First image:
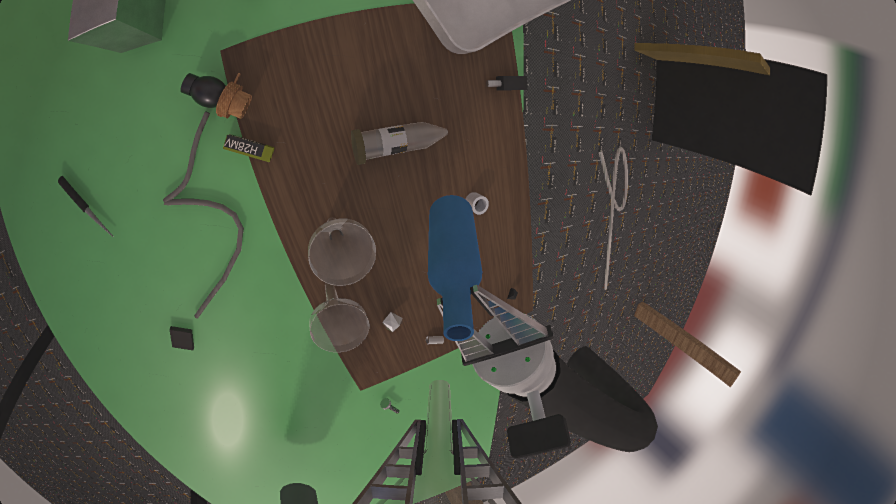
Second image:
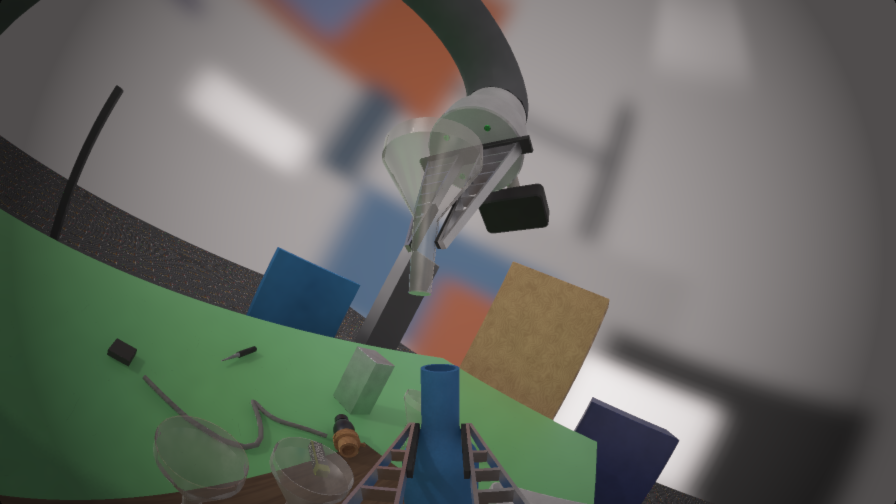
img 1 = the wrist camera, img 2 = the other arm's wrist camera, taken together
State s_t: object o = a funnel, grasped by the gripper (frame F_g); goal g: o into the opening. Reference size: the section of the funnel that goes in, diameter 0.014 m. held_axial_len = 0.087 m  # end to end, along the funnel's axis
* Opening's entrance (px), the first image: (458, 333)
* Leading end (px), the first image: (439, 385)
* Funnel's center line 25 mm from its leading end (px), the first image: (439, 424)
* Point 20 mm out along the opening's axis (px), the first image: (460, 361)
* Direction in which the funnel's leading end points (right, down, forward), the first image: [0.00, -0.51, 0.86]
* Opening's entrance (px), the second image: (440, 367)
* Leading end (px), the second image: (419, 293)
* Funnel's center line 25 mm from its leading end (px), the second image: (423, 246)
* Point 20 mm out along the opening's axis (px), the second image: (440, 327)
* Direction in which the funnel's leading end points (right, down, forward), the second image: [-0.06, 0.95, -0.31]
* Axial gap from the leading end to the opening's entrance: 36.1 mm
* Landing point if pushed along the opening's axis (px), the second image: (419, 364)
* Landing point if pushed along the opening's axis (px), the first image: (438, 332)

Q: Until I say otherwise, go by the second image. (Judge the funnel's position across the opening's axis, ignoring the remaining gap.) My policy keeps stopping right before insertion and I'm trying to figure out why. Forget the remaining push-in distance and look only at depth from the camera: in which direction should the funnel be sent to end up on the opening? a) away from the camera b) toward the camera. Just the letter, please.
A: b

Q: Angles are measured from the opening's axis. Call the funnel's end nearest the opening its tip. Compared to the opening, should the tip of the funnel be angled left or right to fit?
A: Right.

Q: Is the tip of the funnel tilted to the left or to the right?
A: The tip is tilted to the left.

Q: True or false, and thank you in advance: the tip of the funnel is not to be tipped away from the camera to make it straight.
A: False

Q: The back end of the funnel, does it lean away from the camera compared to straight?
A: Yes
